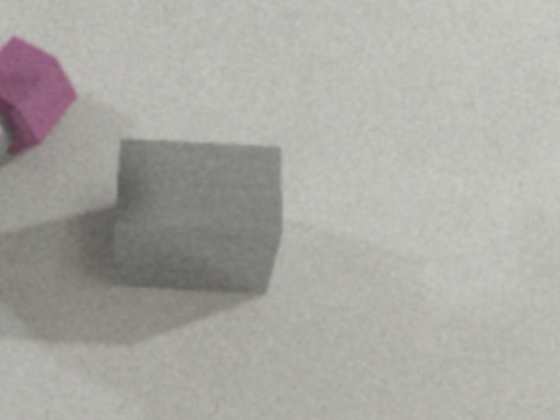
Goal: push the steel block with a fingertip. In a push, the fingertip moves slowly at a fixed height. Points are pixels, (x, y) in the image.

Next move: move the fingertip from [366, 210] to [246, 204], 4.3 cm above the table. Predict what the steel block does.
It slides along with almost no turn.
